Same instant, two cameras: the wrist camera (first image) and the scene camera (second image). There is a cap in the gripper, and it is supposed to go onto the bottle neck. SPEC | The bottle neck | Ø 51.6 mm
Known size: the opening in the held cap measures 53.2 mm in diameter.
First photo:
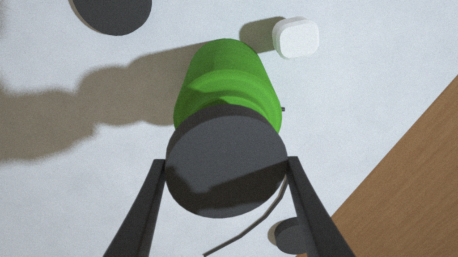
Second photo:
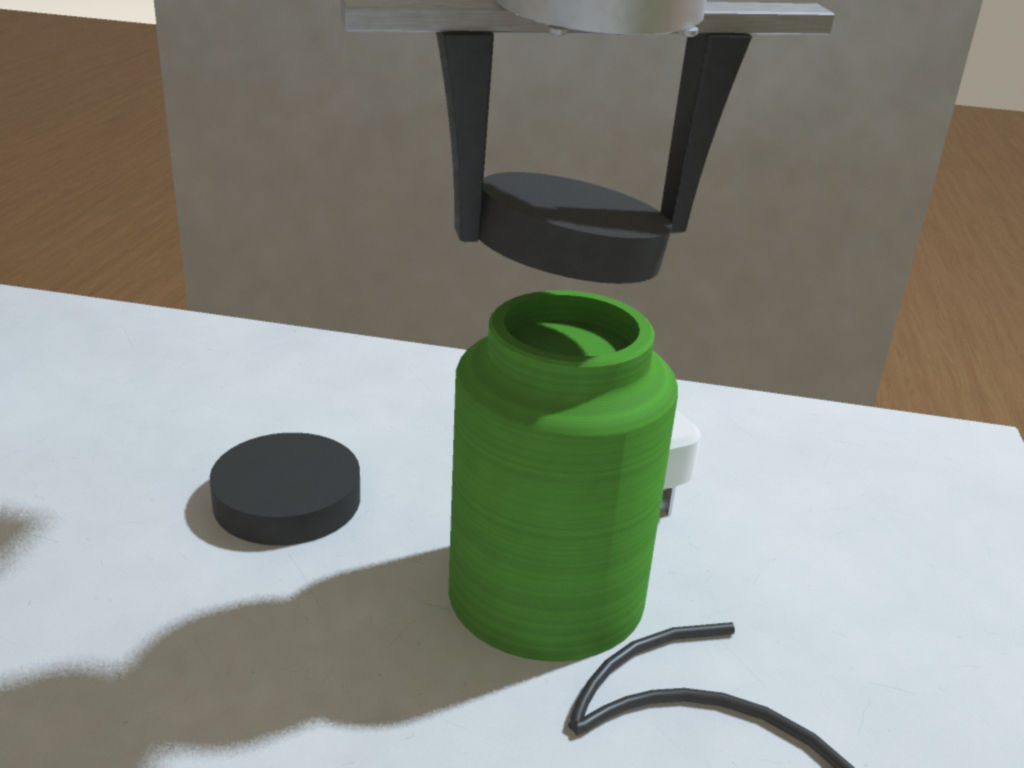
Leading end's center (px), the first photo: (223, 156)
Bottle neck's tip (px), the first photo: (228, 137)
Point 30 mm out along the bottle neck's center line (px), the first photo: (229, 168)
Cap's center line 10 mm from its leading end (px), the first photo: (227, 167)
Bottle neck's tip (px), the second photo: (571, 323)
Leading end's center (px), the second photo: (566, 246)
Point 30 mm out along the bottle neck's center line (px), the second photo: (580, 233)
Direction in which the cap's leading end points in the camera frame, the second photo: [-0.21, 0.88, 0.42]
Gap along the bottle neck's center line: 24.5 mm
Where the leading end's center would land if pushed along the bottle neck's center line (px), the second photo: (559, 319)
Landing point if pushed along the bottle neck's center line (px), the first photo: (223, 132)
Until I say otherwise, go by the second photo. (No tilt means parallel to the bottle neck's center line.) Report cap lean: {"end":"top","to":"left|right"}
{"end":"top","to":"right"}
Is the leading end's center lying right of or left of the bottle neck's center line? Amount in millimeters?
3.8 mm left
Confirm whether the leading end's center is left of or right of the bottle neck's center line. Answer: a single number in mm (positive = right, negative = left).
-3.8
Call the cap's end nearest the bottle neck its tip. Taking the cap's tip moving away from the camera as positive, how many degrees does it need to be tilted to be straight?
5°
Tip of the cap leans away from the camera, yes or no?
No
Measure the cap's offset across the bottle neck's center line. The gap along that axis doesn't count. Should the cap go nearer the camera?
Yes
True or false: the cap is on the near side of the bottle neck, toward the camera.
False
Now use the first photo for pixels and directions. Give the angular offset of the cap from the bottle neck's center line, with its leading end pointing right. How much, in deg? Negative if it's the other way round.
-10
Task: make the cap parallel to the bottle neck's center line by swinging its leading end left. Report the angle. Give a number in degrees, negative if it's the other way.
-10
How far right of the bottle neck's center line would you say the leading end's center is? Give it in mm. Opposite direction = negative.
-2.8
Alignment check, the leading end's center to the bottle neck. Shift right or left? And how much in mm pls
2.8 mm right
